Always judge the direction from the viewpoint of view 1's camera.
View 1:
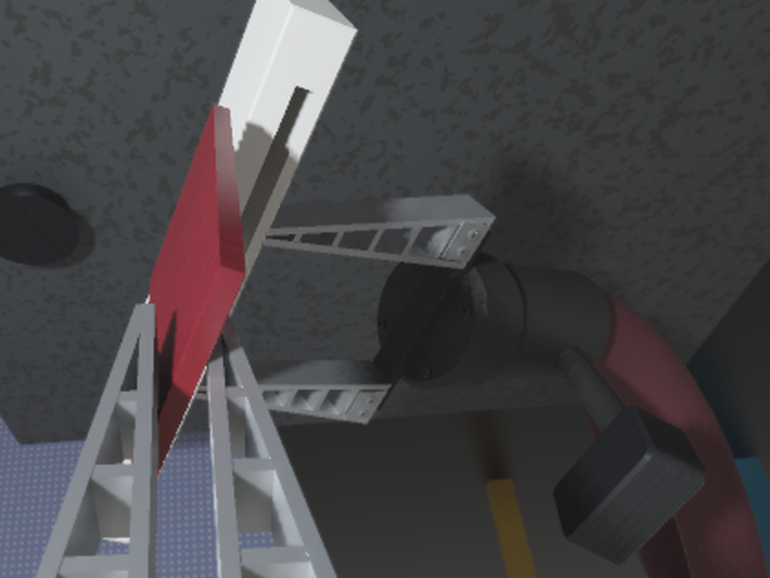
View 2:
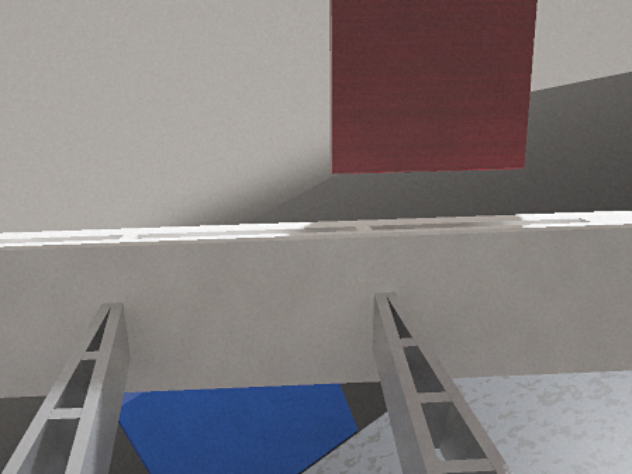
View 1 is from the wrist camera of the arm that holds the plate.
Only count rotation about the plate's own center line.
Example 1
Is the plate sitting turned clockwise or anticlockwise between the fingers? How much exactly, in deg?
21° clockwise
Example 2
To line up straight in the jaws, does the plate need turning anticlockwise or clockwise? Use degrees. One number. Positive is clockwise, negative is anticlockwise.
-21
